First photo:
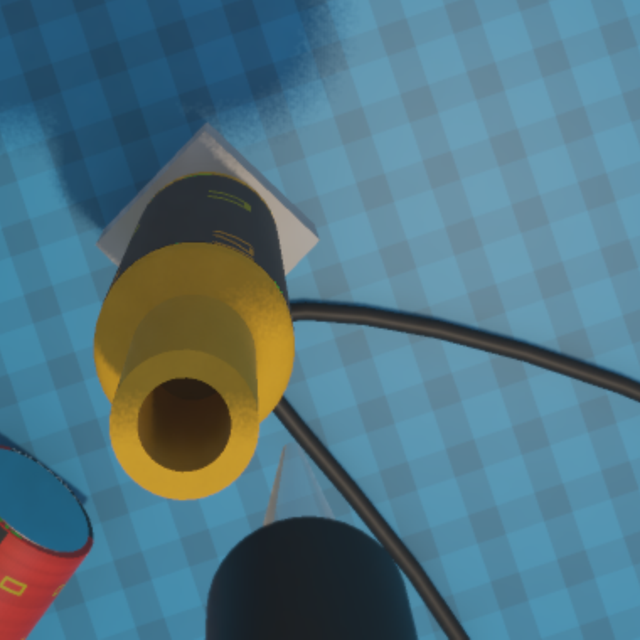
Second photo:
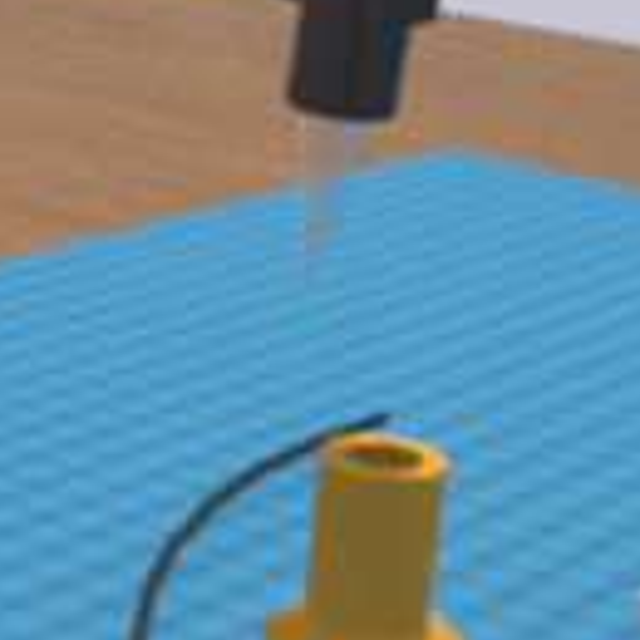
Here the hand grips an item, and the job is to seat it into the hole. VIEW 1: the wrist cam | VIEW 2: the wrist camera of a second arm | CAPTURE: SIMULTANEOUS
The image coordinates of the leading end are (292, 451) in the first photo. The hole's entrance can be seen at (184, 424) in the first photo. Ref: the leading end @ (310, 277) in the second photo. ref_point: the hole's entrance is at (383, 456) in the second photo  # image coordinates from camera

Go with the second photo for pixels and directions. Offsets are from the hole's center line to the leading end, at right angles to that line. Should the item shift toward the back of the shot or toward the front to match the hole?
Toward the front
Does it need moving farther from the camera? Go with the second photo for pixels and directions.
No.
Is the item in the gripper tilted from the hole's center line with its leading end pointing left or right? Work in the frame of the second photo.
Left
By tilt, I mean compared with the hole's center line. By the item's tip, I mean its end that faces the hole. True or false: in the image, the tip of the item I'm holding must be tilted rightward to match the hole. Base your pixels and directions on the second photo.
True
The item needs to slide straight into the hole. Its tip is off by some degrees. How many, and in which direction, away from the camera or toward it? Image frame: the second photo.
3 degrees, toward the camera.
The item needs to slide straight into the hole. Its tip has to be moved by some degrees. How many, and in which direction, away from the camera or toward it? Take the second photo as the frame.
3 degrees, away from the camera.
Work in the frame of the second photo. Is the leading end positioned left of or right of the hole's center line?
Left
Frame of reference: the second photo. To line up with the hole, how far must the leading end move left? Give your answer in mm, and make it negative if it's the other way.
-13.2
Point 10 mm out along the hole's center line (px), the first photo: (179, 459)
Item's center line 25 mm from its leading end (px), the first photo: (307, 613)
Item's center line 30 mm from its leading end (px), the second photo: (346, 70)
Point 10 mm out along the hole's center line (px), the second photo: (390, 391)
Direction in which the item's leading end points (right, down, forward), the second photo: [-0.14, 0.94, 0.30]
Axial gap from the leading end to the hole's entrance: 24.5 mm
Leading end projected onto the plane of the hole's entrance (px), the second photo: (294, 435)
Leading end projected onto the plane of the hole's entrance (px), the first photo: (282, 368)
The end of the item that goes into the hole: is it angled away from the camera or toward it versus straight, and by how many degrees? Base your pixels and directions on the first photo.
Toward the camera, 5°
